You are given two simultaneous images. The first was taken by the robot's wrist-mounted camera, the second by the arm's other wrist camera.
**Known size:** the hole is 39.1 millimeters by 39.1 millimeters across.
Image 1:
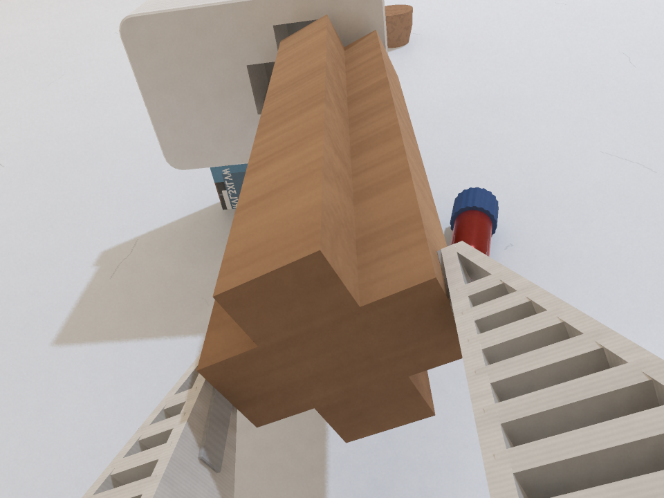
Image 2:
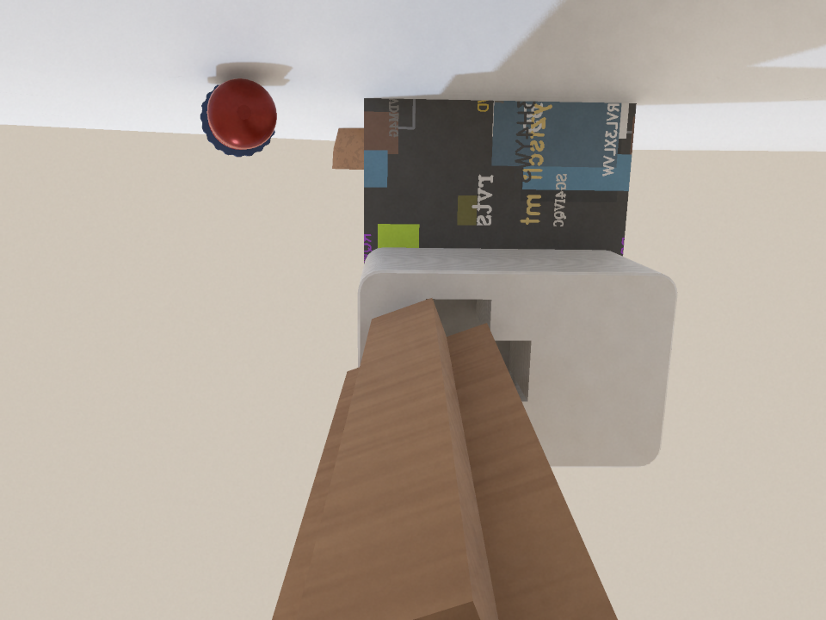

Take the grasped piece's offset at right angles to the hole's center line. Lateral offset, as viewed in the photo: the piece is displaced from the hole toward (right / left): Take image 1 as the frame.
Right

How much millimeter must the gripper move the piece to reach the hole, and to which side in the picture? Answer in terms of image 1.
7.6 mm to the left

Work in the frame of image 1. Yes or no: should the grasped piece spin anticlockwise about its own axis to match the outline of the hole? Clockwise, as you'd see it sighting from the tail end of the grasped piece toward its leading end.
no

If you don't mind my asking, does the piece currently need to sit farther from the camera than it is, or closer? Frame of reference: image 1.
farther

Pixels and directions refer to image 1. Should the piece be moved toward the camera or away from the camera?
away from the camera

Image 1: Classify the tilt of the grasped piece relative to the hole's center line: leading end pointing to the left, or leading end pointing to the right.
left

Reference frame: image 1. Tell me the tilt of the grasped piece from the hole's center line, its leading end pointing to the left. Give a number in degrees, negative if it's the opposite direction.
2

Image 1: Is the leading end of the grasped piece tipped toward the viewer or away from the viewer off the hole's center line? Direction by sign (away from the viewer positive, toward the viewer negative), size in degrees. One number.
1

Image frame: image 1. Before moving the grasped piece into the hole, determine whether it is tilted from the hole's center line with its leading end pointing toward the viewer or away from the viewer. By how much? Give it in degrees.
1 degree away
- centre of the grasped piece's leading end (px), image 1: (333, 82)
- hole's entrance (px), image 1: (309, 83)
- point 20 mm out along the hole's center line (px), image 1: (305, 107)
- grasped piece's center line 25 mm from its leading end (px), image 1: (333, 113)
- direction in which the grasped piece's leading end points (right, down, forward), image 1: [0.00, -0.60, 0.80]
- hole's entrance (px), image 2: (456, 371)
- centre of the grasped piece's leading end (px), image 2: (427, 375)
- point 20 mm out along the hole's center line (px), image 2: (464, 397)
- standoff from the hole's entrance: 2.7 mm
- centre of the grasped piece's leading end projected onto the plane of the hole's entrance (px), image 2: (426, 372)
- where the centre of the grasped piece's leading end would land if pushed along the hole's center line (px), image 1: (333, 79)

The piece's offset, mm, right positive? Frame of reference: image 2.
-7.8 mm

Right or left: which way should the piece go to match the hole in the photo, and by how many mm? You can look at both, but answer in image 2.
Right, 7.8 mm
